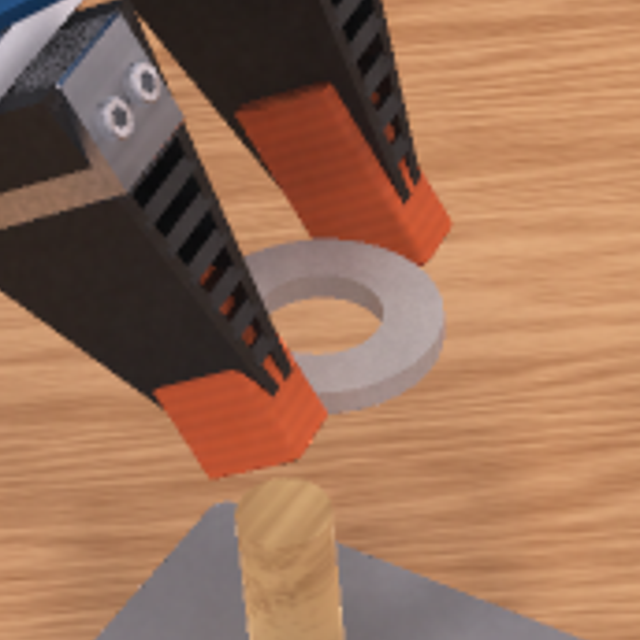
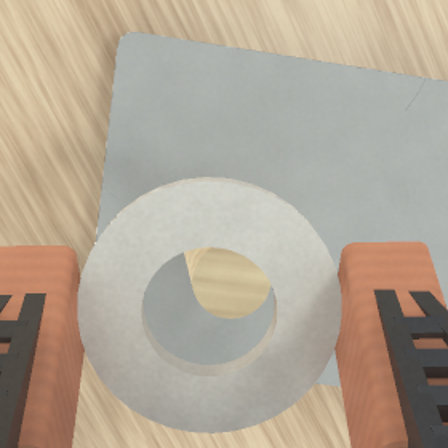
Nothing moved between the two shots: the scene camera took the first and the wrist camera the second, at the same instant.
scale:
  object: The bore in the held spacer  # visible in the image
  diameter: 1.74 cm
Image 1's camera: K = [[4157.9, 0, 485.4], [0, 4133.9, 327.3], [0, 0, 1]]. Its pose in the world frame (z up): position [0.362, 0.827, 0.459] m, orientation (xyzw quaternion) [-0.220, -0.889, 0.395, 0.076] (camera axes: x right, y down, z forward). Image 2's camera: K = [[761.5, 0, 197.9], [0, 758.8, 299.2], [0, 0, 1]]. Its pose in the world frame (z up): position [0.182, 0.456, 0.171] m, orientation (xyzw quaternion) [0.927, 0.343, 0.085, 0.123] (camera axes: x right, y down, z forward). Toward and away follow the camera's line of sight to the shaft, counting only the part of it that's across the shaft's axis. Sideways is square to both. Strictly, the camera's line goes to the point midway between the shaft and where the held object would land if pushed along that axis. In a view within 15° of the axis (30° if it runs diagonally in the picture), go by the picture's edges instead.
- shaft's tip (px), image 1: (283, 512)
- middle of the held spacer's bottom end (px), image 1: (320, 337)
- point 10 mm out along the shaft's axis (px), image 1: (278, 461)
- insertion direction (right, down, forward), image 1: [0.04, 0.73, 0.68]
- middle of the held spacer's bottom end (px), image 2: (209, 304)
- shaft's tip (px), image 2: (231, 280)
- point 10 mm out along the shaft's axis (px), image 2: (239, 297)
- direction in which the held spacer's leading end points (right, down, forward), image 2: [0.00, -0.29, 0.96]
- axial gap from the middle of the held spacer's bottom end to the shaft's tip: 30 mm
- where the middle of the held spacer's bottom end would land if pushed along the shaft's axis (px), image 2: (194, 253)
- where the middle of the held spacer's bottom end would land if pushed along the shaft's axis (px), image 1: (334, 489)

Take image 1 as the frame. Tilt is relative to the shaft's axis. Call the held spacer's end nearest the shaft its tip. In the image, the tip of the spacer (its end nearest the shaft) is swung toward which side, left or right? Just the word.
left

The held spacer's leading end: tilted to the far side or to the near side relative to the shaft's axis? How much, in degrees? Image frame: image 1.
near side, 4°

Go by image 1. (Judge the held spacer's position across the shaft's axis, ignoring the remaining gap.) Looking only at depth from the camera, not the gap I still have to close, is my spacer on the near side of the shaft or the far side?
It's on the far side.

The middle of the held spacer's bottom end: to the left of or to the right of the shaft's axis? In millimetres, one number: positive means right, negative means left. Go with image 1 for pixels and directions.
7

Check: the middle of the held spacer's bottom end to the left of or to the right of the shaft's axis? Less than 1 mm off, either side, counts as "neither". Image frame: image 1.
right
